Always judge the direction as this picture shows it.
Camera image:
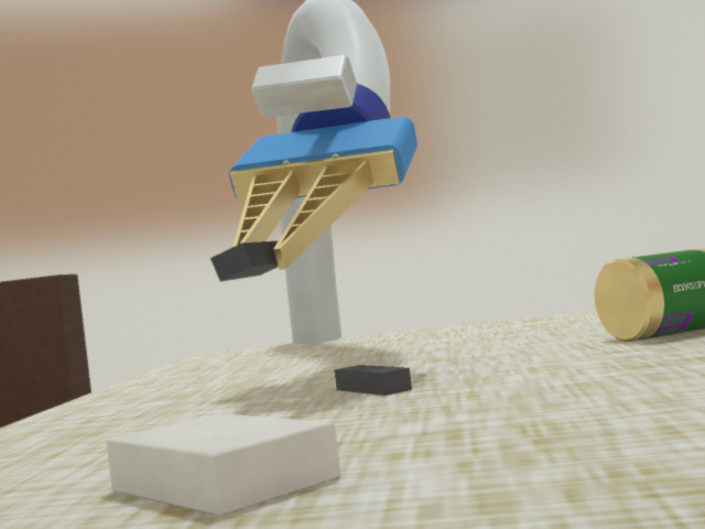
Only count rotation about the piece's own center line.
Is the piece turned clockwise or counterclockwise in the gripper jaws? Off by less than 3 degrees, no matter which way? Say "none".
Counterclockwise
